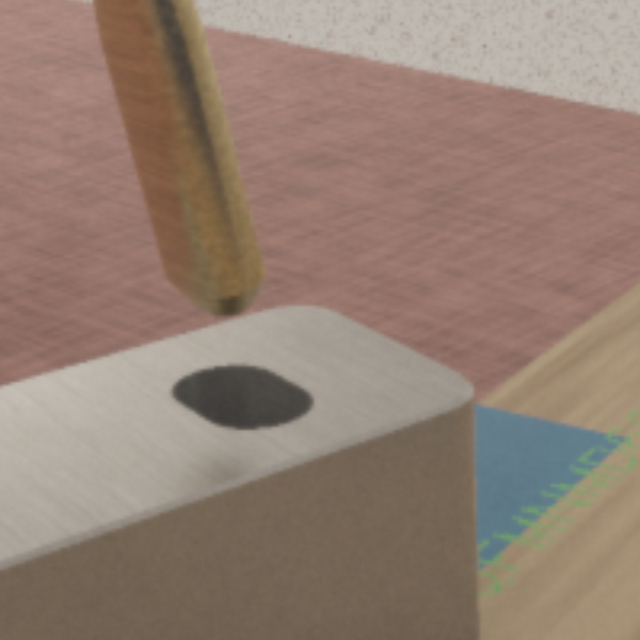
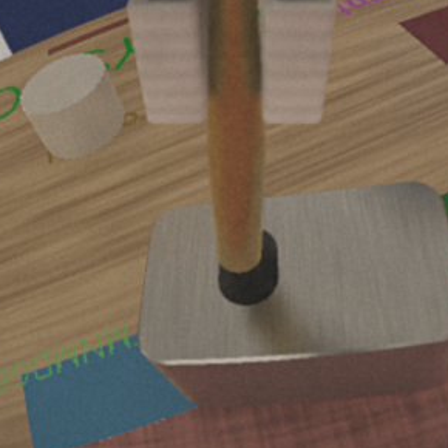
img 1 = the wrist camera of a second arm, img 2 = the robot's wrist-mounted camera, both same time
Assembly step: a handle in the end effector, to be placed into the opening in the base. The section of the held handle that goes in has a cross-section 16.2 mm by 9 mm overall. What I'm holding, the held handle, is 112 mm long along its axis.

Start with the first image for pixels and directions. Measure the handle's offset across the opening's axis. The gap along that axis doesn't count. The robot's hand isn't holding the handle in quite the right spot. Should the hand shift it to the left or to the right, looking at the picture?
It should shift it to the right.

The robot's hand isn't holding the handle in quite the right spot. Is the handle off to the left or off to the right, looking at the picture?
It's off to the left.

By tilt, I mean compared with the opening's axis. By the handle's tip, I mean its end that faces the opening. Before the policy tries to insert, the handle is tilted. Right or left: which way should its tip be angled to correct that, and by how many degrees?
Left, 10 degrees

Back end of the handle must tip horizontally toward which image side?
Right

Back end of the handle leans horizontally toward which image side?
Left

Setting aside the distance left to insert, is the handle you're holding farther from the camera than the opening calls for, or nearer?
Farther

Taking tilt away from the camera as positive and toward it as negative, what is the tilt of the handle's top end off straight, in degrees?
-3°
